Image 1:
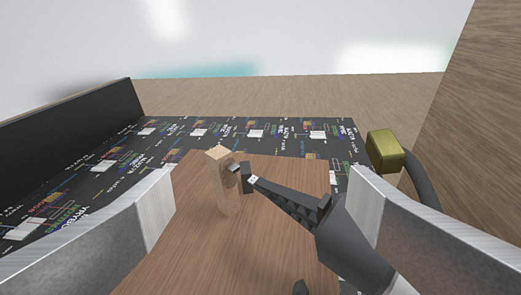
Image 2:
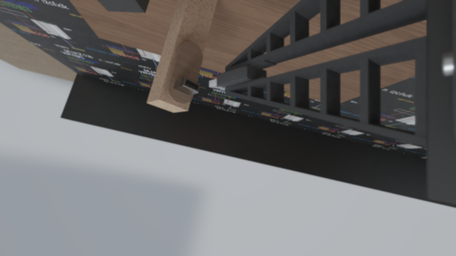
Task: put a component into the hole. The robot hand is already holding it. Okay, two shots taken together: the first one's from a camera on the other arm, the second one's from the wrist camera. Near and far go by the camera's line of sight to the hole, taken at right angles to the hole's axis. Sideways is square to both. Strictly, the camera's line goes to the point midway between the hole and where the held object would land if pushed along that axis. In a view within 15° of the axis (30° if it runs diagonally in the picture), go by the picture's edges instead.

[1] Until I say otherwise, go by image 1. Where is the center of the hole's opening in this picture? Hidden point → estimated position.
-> (236,170)

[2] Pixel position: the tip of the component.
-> (250,178)

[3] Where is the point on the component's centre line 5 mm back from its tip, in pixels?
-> (253,179)

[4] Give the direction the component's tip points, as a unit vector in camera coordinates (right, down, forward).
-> [-0.72, -0.34, 0.60]

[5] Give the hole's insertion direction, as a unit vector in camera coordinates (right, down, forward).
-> [-0.72, -0.34, 0.60]

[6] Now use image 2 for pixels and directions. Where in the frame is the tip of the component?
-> (215,85)

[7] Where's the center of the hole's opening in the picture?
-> (192,84)

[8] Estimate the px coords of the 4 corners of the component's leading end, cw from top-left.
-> (209,80), (222,83), (222,89), (208,87)

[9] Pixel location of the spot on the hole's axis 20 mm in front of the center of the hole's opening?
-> (205,80)

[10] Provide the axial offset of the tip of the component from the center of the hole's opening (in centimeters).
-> 3.31

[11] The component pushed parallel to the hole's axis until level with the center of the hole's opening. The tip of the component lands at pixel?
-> (192,91)

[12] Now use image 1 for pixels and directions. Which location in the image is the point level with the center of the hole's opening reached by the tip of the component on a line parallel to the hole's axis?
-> (235,168)

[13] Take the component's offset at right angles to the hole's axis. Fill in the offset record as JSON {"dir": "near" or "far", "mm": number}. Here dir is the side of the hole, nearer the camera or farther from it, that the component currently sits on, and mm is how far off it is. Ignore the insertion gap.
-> {"dir": "near", "mm": 5.1}

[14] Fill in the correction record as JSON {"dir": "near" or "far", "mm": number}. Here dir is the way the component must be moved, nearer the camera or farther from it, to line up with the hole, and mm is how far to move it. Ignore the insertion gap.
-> {"dir": "far", "mm": 5.1}

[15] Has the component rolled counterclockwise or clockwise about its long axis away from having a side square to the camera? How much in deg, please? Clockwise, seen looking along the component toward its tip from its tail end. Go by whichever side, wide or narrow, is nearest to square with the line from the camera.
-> Unclear from this view: probably between 41° clockwise and 4° counterclockwise. A closer look or another angle would help.

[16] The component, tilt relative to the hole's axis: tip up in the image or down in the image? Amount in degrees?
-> Can't tell exactly from this view: somewhere between 18° up and 10° down. A closer look or another angle would help.

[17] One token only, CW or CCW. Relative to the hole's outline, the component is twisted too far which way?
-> CCW

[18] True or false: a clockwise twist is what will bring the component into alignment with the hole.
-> True
